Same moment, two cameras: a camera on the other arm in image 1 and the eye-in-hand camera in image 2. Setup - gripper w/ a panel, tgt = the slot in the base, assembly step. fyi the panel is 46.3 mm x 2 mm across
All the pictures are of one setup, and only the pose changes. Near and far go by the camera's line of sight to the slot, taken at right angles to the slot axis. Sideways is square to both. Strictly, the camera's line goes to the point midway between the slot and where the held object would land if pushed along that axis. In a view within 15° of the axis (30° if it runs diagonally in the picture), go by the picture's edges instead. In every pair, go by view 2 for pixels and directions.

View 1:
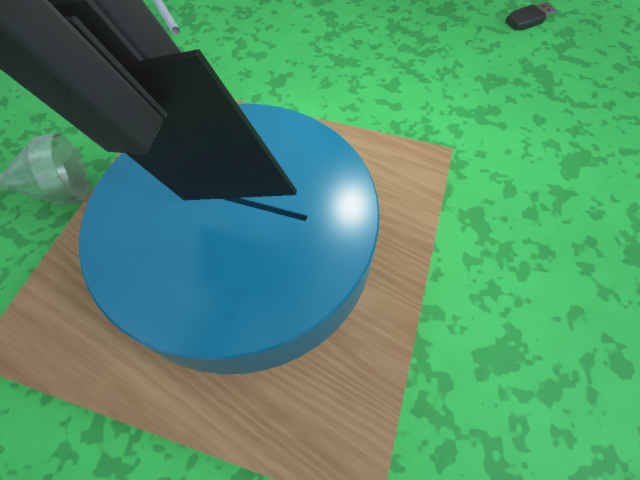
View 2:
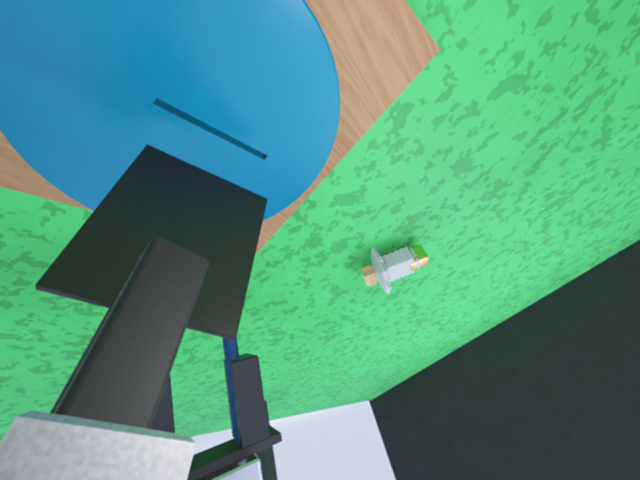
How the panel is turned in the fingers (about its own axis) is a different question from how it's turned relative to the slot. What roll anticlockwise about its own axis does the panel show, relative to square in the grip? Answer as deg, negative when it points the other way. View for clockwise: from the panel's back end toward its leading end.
9
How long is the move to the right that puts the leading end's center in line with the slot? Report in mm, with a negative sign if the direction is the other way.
3.6
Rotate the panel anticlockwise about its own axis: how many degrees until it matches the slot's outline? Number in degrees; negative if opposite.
-9
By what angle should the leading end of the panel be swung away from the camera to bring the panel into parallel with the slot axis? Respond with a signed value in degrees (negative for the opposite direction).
0

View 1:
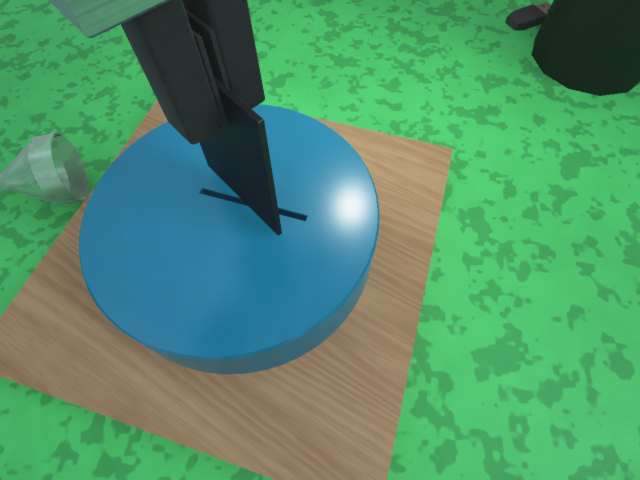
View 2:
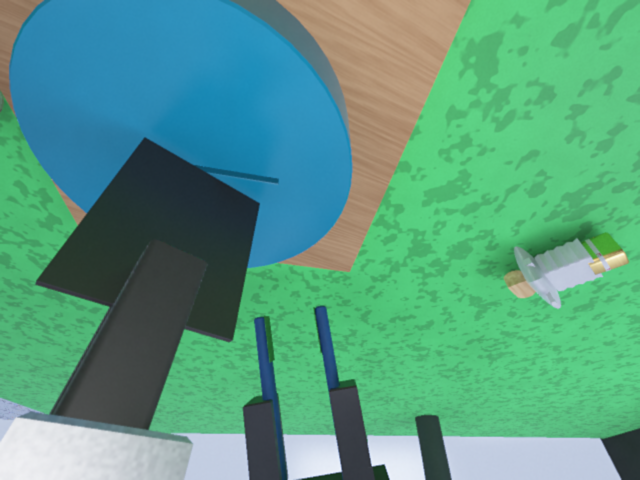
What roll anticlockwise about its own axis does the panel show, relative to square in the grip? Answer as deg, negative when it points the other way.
0
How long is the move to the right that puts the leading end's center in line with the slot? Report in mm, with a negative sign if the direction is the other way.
3.2
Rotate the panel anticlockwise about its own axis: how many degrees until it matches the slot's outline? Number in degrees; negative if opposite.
30

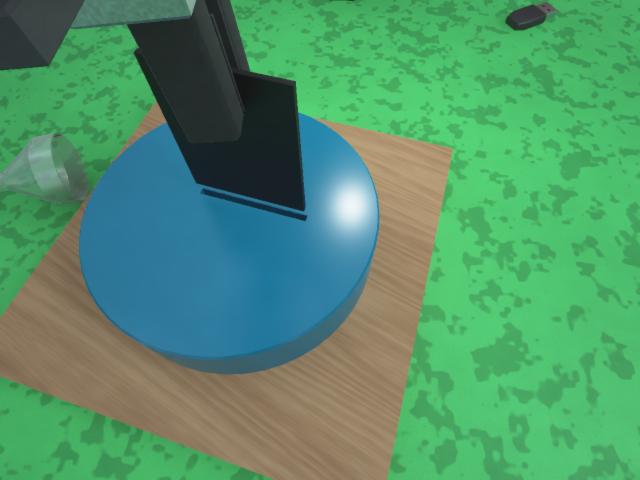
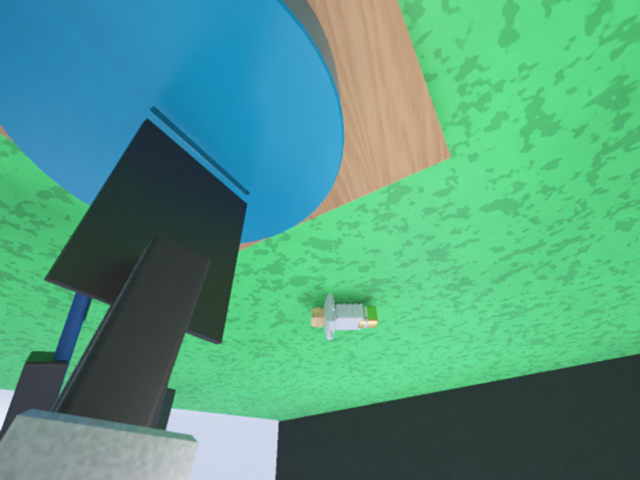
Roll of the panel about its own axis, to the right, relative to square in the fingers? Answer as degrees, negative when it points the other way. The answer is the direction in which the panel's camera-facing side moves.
17
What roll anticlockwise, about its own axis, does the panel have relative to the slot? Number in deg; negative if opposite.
0
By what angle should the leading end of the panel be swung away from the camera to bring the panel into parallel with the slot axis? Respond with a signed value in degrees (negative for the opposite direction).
0
